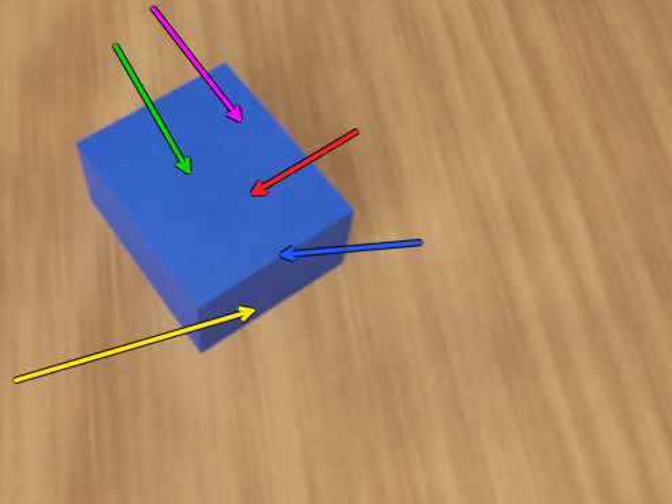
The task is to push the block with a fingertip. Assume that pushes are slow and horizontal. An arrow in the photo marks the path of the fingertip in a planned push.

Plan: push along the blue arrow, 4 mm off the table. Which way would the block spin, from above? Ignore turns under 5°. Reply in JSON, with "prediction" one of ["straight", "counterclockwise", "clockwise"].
{"prediction": "clockwise"}
